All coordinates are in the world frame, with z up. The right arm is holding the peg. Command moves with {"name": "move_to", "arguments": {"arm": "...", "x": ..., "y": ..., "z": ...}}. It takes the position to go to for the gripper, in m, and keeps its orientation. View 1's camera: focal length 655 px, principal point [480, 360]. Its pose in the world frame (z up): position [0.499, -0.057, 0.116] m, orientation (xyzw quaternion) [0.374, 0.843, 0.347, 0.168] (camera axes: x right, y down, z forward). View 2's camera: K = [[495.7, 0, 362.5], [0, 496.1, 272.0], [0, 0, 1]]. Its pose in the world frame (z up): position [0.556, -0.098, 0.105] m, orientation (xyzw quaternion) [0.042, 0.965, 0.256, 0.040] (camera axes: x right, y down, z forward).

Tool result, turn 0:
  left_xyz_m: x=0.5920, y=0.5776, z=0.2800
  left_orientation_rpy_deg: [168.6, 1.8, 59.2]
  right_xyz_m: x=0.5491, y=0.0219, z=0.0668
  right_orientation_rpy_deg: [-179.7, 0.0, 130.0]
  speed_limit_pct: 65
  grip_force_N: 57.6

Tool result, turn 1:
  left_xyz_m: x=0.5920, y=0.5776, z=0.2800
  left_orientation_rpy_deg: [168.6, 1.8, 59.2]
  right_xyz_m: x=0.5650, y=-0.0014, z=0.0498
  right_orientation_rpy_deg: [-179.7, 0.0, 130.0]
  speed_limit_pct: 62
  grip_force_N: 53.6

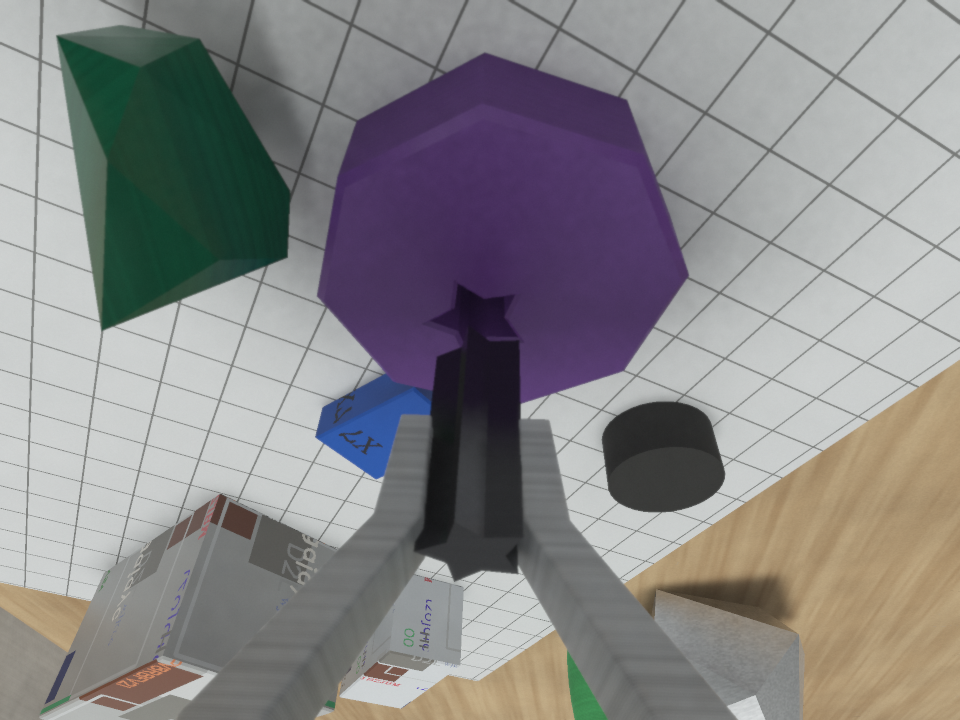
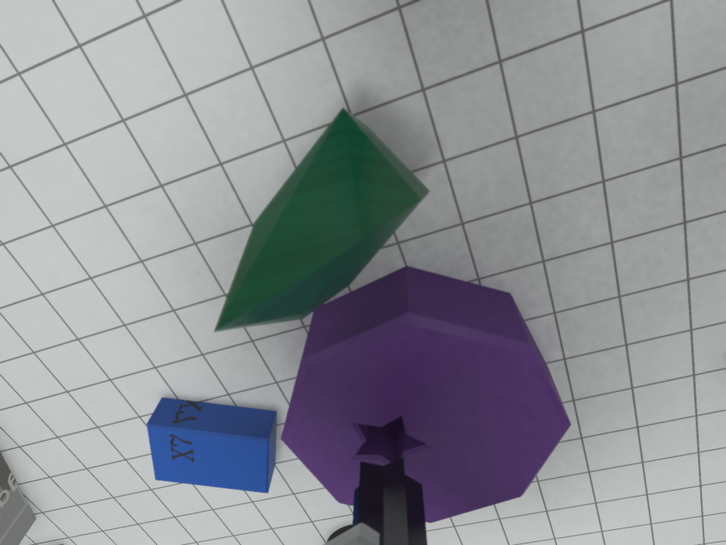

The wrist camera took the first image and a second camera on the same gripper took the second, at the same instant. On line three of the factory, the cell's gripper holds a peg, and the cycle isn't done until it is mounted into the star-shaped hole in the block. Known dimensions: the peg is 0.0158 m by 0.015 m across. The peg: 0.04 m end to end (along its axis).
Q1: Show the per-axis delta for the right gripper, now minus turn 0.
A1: x=0.0159, y=-0.0233, z=-0.0170
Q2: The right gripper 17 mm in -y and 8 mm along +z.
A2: {"name": "move_to", "arguments": {"arm": "right", "x": 0.5650, "y": -0.0184, "z": 0.0578}}
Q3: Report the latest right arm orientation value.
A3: [-179.7, 0.0, 130.0]
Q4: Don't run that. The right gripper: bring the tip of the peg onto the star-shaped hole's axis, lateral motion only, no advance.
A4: {"name": "move_to", "arguments": {"arm": "right", "x": 0.5647, "y": -0.0029, "z": 0.0498}}
